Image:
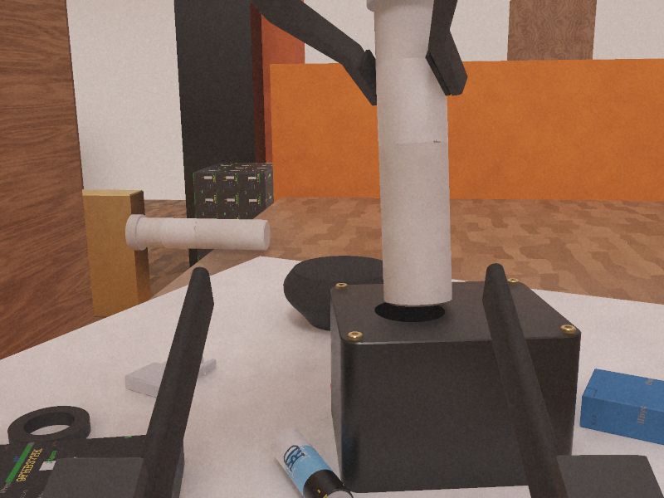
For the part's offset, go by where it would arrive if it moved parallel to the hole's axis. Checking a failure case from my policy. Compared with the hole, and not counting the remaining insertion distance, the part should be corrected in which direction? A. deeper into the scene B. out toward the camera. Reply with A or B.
B

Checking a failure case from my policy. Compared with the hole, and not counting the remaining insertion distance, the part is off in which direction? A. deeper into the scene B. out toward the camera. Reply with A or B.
A

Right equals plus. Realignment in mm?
-3.4 mm

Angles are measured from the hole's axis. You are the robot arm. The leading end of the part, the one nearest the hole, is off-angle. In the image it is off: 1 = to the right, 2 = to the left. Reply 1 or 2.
1

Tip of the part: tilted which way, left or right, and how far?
2.8° to the right

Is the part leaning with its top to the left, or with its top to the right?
Top to the left

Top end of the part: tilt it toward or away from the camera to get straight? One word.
toward

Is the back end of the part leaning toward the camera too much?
No
